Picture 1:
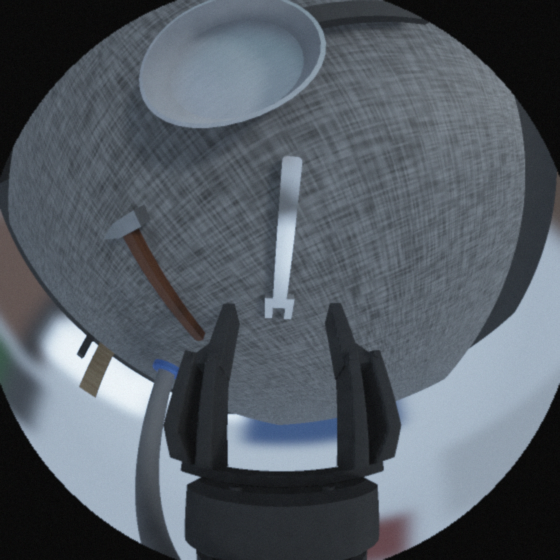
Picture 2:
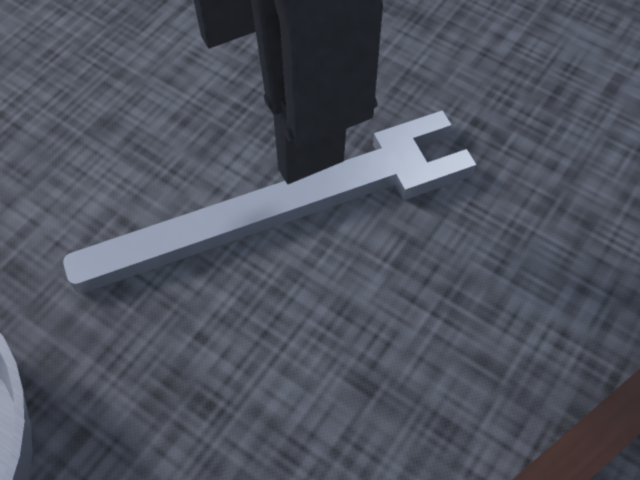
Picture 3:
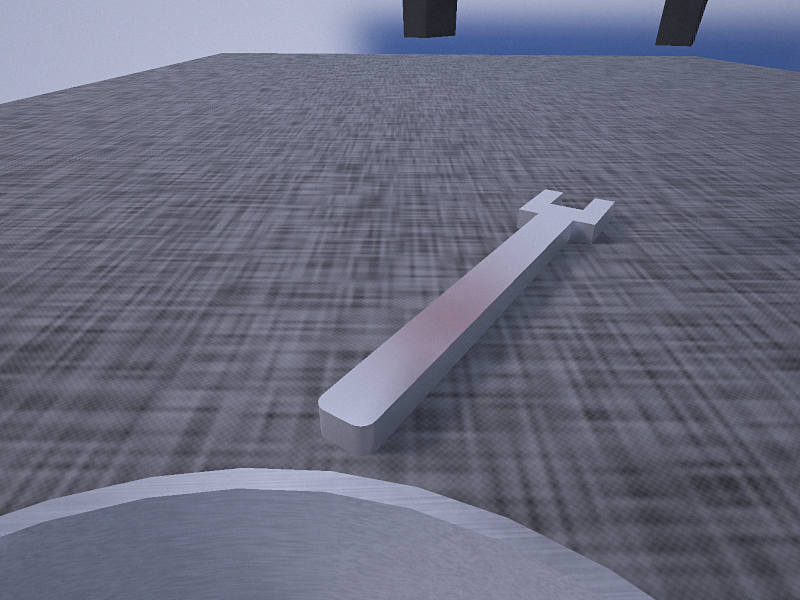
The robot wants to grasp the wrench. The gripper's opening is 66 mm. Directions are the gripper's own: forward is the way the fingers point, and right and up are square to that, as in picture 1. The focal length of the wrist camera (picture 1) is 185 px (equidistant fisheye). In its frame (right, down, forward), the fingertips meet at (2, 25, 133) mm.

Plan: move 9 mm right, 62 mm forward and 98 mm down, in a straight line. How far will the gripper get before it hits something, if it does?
All the way
